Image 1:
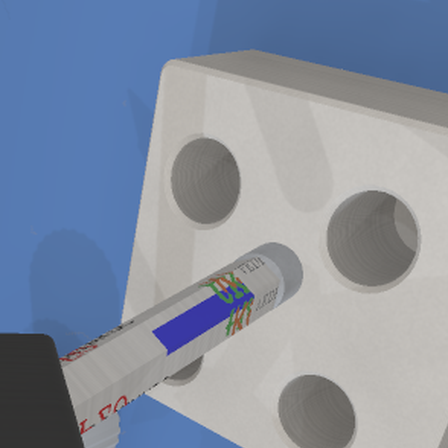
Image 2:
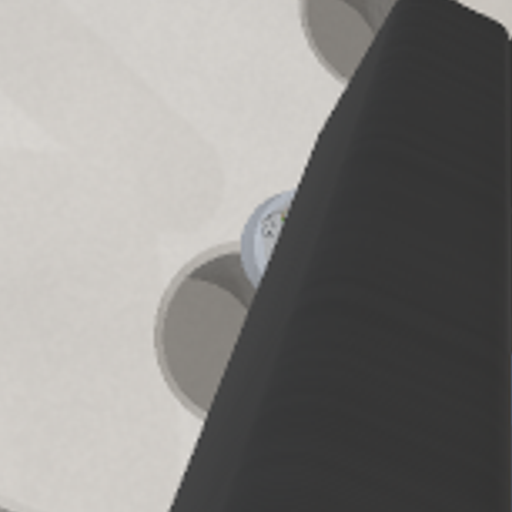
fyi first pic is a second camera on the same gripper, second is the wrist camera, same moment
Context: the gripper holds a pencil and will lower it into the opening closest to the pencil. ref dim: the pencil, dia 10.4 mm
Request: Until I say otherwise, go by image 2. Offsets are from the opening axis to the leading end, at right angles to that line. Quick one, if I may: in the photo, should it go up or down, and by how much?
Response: Down, 6.4 mm
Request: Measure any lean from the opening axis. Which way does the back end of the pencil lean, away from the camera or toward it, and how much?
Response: Toward the camera, 6 degrees.
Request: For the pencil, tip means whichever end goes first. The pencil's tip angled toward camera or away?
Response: away
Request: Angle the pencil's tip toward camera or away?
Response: toward
